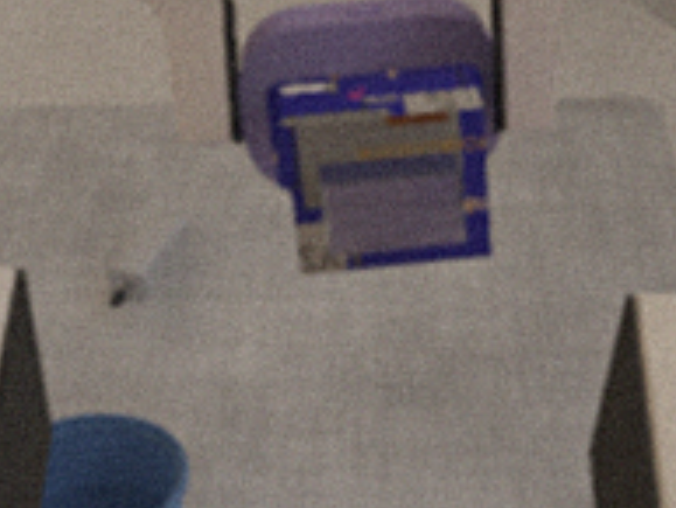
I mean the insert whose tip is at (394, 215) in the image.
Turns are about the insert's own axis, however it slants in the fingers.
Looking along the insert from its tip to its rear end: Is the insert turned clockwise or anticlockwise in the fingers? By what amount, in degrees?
3 degrees anticlockwise
